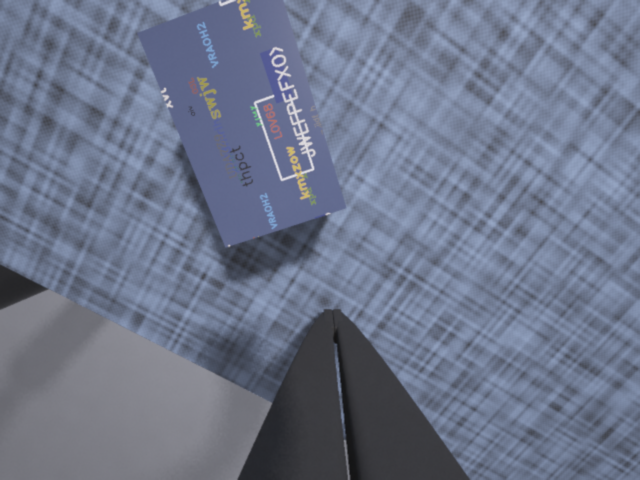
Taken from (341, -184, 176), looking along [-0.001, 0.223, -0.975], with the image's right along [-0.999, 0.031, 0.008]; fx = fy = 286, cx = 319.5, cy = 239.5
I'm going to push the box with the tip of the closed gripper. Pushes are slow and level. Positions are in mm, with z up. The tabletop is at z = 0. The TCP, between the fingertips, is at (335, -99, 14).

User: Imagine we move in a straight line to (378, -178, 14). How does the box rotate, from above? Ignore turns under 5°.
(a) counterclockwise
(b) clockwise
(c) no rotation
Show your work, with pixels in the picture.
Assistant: The push goes from (332, 316) to (250, 189).
In the picture, it goes mostly up.
The center of mass is at (264, 137). Projected to the push's height, it's at (270, 141).
The push's line passes left of the center of mass.
Pushing up, left of the center of mass, turns it clockwise.
Answer: b
